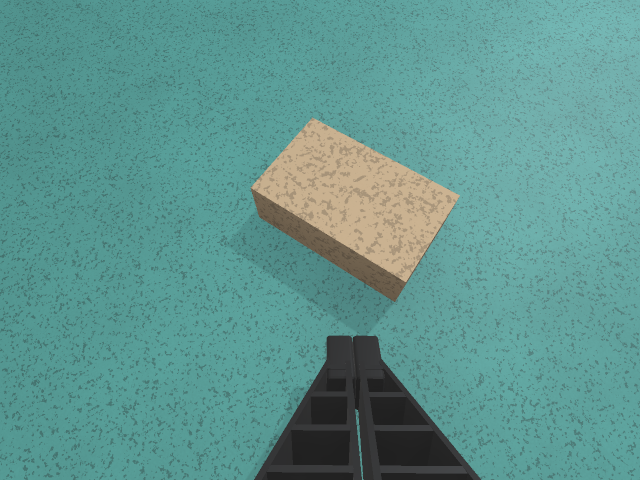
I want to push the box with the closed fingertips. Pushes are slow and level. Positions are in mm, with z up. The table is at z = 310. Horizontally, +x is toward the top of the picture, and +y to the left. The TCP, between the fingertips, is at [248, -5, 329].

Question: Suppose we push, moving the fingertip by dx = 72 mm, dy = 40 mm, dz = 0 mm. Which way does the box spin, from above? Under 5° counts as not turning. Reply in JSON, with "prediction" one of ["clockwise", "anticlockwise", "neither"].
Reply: {"prediction": "clockwise"}
